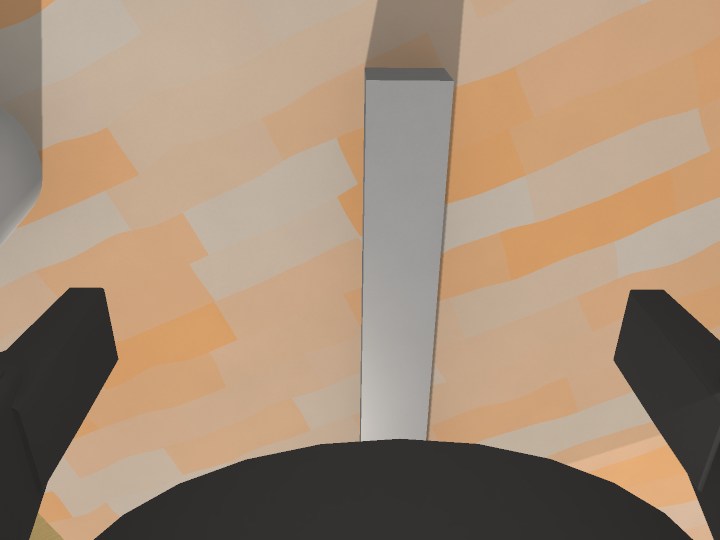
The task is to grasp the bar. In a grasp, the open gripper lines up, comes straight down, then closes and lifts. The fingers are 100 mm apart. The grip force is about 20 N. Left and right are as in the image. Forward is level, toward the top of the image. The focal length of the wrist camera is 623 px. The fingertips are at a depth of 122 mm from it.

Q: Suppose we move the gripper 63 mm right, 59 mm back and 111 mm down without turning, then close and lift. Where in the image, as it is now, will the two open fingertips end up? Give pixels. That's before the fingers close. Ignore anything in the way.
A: (392, 298) and (641, 299)

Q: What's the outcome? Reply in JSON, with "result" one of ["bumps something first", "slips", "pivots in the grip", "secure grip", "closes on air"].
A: {"result": "bumps something first"}

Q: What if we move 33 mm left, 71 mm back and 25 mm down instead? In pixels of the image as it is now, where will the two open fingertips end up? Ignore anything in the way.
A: (68, 492) and (422, 491)

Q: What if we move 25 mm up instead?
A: (59, 408) and (679, 408)

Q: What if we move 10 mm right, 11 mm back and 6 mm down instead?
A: (176, 355) and (645, 355)
